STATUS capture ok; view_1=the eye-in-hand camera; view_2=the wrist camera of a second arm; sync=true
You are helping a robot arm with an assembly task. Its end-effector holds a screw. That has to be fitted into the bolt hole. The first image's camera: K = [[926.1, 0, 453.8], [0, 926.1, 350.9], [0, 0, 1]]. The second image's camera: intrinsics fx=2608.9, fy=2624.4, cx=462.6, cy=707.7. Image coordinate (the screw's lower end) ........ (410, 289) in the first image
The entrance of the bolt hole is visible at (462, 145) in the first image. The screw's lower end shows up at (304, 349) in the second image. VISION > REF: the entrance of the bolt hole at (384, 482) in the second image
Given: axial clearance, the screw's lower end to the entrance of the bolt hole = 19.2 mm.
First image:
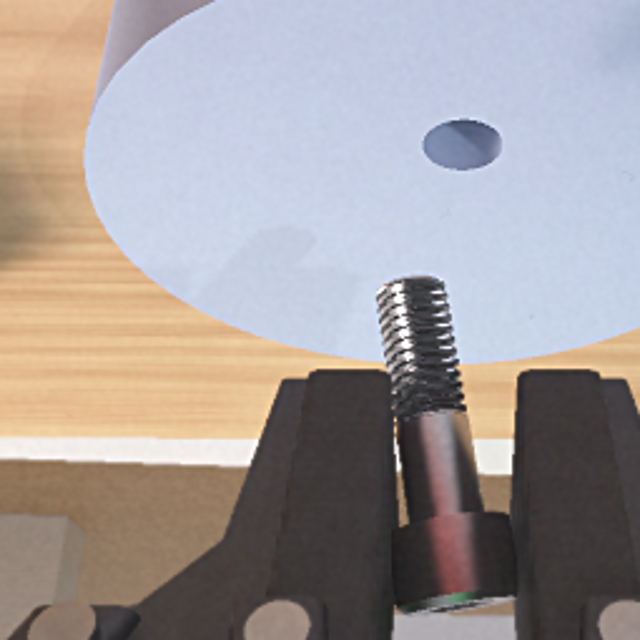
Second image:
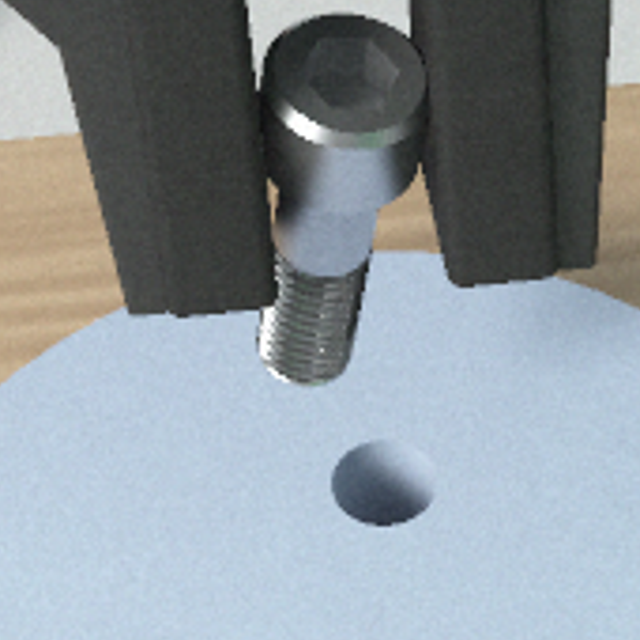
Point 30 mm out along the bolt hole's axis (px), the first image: (465, 379)
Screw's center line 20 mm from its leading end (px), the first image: (438, 467)
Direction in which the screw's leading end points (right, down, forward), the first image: [-0.16, -0.93, 0.33]
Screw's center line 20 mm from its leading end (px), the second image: (329, 196)
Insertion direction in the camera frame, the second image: [0.02, 0.53, 0.85]
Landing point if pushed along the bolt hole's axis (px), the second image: (319, 491)
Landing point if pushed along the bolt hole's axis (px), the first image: (413, 147)
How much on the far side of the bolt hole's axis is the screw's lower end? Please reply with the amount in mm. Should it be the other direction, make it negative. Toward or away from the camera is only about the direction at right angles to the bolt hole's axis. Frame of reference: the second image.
0
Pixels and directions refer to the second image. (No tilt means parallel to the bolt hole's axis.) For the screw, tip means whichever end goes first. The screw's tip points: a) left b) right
a
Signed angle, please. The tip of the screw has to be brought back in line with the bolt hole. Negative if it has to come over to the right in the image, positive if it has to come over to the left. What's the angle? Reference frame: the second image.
-9.1°
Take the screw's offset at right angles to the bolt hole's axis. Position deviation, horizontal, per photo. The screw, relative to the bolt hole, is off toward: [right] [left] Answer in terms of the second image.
Left
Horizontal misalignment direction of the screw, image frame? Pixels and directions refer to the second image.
left
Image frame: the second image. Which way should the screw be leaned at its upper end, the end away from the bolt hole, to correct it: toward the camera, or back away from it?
Back away from it
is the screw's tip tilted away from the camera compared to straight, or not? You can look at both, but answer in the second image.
yes
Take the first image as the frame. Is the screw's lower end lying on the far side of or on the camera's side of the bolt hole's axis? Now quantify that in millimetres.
0 mm
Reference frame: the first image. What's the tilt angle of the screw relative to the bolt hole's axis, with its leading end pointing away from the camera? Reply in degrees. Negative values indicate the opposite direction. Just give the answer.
-5.7
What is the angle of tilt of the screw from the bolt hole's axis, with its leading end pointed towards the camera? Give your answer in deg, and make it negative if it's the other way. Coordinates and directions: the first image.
5.7
